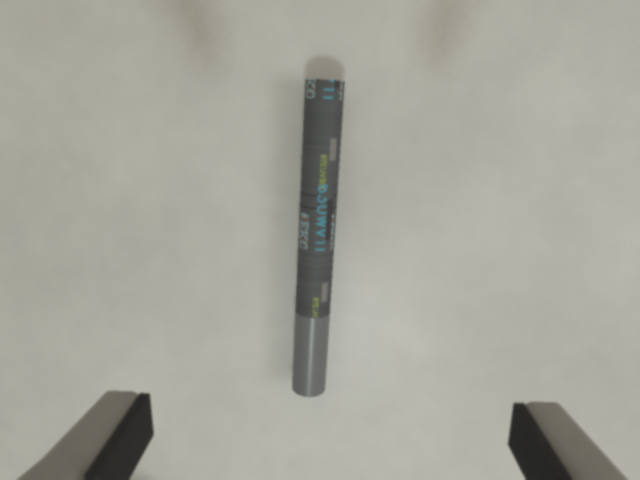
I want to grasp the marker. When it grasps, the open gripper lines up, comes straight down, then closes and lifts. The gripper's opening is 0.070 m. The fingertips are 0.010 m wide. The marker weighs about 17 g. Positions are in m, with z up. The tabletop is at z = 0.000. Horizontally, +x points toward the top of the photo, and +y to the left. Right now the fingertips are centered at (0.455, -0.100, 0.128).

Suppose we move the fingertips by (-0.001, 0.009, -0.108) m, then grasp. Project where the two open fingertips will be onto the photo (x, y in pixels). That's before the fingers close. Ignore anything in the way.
(226, 253) and (394, 256)

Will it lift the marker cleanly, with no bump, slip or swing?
No.

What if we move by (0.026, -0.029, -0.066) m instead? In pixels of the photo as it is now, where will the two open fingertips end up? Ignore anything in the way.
(312, 213) and (537, 216)
